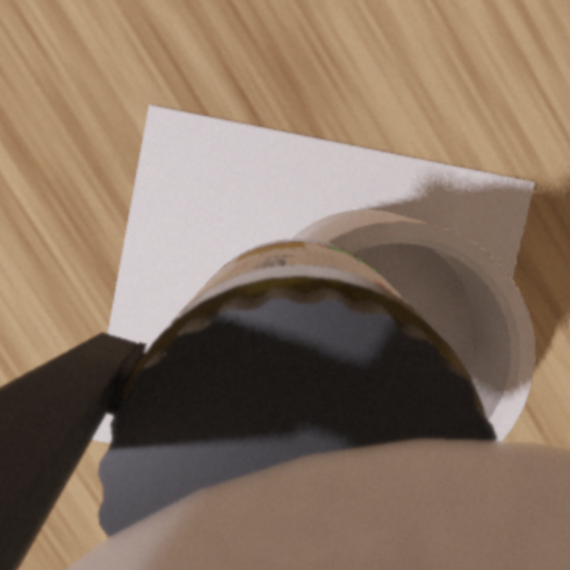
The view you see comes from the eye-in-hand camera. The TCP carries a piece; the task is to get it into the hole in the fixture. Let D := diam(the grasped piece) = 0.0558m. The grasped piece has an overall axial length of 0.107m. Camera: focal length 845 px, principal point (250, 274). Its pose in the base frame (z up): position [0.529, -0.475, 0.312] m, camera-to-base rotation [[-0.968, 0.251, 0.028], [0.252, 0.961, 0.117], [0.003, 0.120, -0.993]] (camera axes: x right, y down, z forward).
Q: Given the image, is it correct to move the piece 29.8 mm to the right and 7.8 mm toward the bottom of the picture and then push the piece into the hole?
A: Not yet. Swing the piece's tail end 3° to the right, pivoting on its leading end. Then make that move, and slide it straight in.
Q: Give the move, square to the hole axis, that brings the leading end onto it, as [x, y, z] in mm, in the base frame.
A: [-26.8, 15.1, 0.0]
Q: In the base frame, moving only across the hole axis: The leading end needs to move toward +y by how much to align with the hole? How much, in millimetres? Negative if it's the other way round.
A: +15.1
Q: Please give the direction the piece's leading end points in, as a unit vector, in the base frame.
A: [-0.05, 0.03, -1.00]
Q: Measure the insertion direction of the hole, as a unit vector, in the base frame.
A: [0.00, 0.00, -1.00]
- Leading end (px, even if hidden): (296, 346)
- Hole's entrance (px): (397, 358)
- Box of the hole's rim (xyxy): [282, 244, 512, 469]
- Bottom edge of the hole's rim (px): (395, 470)
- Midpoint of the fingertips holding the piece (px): (297, 406)
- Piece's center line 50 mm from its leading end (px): (297, 394)
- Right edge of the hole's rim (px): (513, 358)
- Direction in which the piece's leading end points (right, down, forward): [0.05, -0.10, 0.99]
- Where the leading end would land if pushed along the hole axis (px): (292, 331)
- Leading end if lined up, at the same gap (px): (412, 376)
